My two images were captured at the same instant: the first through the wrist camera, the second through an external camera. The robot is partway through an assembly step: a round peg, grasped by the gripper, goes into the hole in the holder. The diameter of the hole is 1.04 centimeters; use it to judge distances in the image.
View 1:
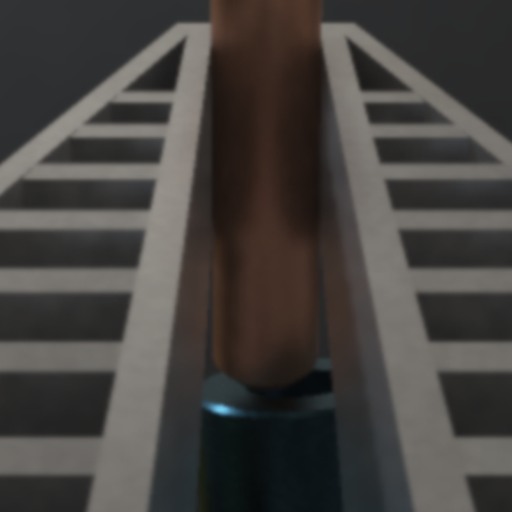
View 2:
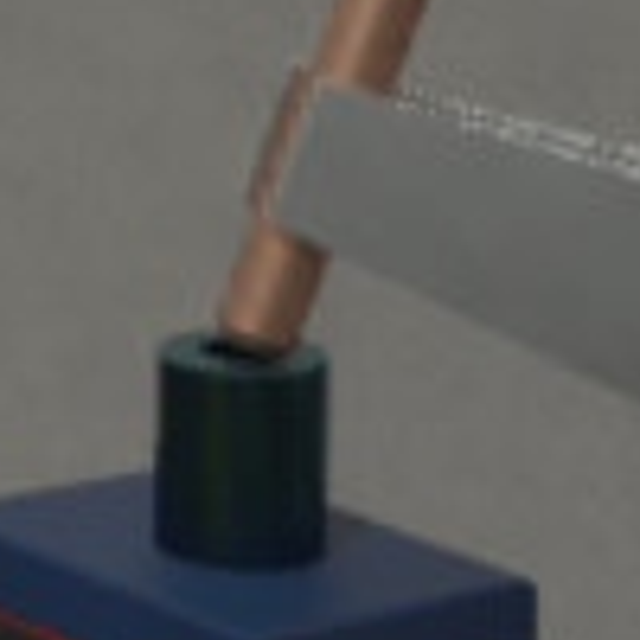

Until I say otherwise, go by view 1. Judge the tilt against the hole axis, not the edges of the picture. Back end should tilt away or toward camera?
away
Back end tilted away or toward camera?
toward
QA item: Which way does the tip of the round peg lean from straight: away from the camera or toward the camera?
The tip leans 21° away from the camera.
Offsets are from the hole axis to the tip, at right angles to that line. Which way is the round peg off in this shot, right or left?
It's off to the left.
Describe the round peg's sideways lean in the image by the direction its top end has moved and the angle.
Right, 3°
